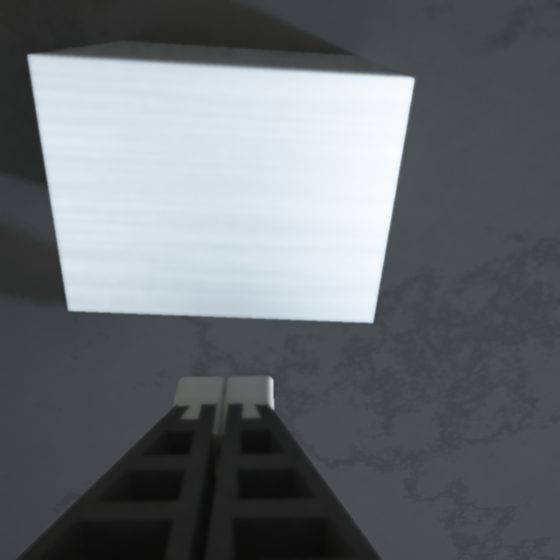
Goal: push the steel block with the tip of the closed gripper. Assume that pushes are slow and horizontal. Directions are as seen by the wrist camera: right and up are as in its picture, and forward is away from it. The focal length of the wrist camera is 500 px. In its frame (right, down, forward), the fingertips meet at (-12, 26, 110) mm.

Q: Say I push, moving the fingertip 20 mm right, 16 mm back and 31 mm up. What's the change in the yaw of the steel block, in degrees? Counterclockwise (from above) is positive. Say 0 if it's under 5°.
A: 19

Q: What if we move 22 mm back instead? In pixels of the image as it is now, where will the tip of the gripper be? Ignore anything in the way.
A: (214, 427)
